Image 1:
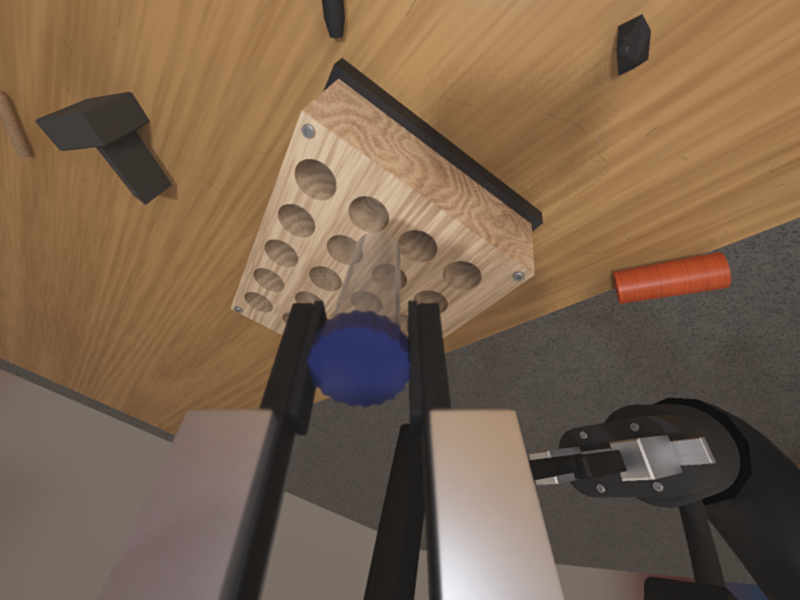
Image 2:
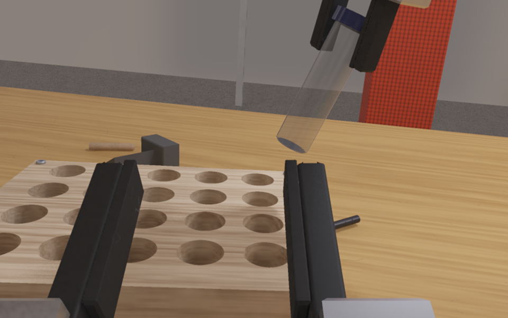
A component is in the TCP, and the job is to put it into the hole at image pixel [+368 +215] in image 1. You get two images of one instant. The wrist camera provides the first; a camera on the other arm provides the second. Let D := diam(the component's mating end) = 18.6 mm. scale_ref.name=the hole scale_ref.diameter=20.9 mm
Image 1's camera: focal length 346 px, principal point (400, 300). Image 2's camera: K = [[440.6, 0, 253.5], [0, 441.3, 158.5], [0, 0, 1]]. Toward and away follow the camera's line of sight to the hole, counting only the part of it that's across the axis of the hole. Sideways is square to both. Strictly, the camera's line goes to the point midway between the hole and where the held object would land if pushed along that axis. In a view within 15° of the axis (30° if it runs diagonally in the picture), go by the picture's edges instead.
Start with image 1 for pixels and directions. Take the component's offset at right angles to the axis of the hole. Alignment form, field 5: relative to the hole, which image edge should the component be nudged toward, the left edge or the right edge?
Left edge

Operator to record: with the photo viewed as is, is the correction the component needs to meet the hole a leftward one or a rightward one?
Leftward

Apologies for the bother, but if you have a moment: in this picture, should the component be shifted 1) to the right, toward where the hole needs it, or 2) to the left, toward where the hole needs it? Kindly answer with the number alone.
2

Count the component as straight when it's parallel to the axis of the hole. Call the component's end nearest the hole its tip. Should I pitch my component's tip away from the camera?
No.

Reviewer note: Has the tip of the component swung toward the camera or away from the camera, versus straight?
The tip has swung 22° away from the camera.

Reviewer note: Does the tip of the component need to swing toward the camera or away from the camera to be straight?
The tip needs to swing 22° toward the camera.

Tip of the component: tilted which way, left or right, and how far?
4° to the left

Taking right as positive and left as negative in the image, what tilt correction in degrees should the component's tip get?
4°

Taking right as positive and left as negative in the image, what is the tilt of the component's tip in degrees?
-4°

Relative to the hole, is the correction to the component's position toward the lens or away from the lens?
Away from the lens

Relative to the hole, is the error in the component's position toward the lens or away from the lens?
Toward the lens

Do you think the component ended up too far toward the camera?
Yes
